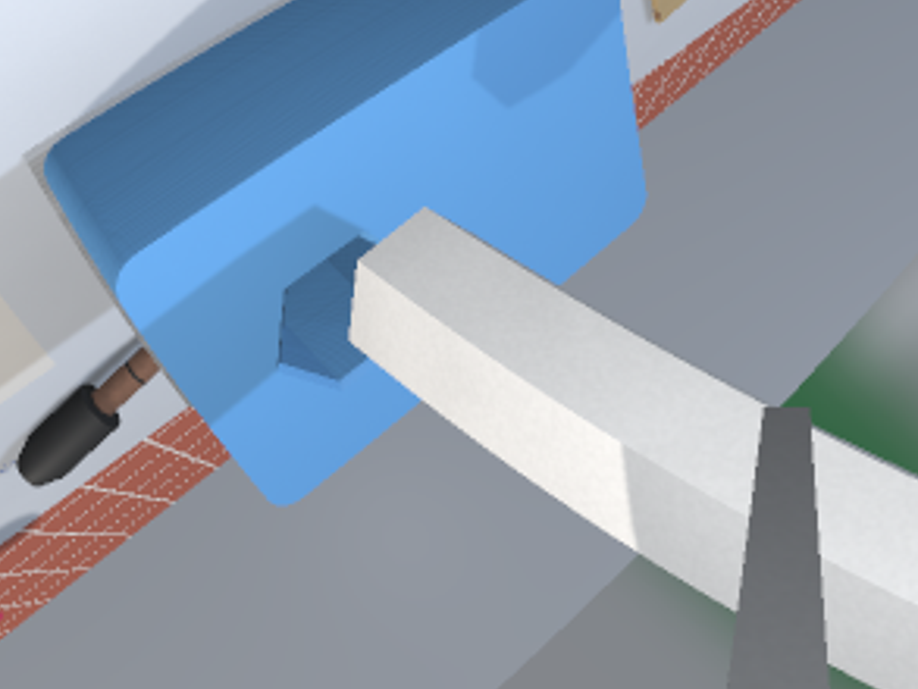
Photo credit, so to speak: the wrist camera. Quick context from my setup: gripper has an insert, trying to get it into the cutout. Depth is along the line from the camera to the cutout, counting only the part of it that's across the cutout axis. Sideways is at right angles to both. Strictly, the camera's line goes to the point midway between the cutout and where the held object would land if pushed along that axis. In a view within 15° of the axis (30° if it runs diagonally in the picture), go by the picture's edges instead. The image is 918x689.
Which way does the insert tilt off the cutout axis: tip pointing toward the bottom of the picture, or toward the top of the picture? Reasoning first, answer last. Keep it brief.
Tip at (407, 281)
50 mm back along its center line: (742, 495)
If it were straight, that would be at (722, 525)
The difference has a component of 35.4 px toward the top of the picture
At about 9.89 px/mm, that's 35.4 / 9.89 = 3.6 mm
Its rear end leans asin(3.6 / 50) = 4° that way, so its tip points toward the bottom of the picture
So: down
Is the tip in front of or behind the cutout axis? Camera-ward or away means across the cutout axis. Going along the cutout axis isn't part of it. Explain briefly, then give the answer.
Tip at (407, 281), cutout at (351, 315)
Gap along the axis ≈ 11.4 mm
Pushed straight in, it lands at (356, 236)
Its miss has a component of 48.7 px toward the viewer
Scale that way ≈ 5.11 px/mm
Offset = 48.7 / 5.11 = 9.5 mm
So: in front
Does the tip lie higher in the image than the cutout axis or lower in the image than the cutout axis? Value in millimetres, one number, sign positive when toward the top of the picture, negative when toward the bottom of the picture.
8.4
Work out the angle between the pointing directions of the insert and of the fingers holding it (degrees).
58
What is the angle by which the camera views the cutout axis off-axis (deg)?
49
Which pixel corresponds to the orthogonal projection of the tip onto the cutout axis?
(400, 361)
